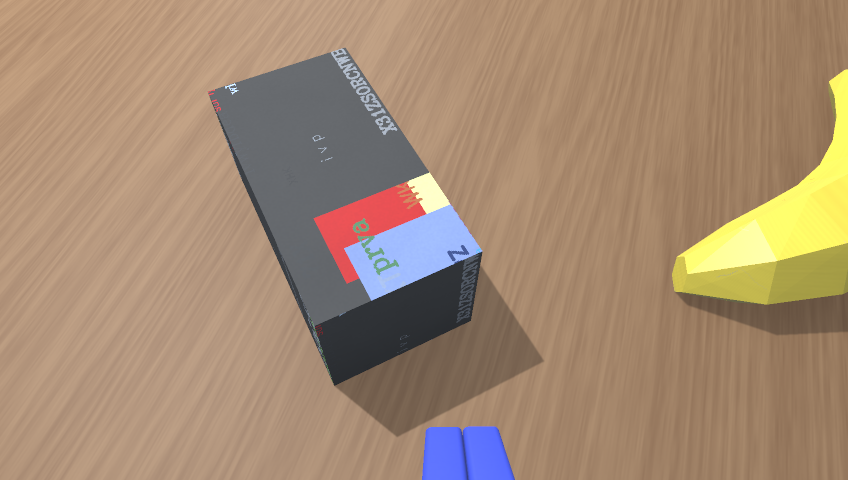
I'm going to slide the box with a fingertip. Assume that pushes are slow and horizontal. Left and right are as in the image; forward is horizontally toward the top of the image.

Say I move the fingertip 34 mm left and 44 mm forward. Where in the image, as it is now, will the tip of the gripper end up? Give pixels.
(326, 286)

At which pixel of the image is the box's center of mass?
(340, 207)

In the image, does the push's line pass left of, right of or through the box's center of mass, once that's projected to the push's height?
Left of it

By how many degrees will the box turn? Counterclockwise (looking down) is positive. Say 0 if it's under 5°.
-14
